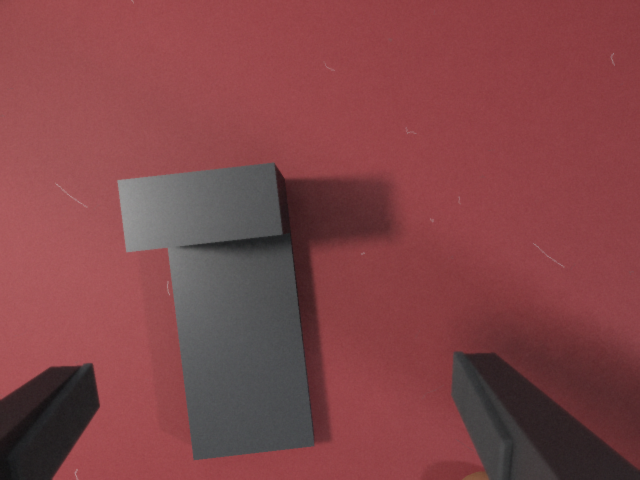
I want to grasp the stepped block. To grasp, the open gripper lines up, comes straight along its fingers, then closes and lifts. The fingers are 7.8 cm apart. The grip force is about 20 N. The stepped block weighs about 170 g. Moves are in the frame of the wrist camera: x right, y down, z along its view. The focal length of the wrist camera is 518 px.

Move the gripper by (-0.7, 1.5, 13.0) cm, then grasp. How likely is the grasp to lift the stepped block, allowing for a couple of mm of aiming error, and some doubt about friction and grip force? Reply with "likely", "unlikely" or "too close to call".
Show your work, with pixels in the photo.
Open fingertips: (201, 339) and (366, 333)
Their height above the table: 2.1 cm
Way in: clear.
Between the pads: nothing. They close 0.8 cm short of it.
Answer: unlikely

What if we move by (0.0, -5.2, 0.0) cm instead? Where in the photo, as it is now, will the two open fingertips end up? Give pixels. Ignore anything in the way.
(97, 148) and (451, 138)

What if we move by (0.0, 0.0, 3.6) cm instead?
(150, 350) and (420, 341)

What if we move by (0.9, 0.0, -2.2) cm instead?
(92, 419) and (532, 405)

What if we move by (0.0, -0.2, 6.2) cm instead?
(175, 326) and (405, 319)
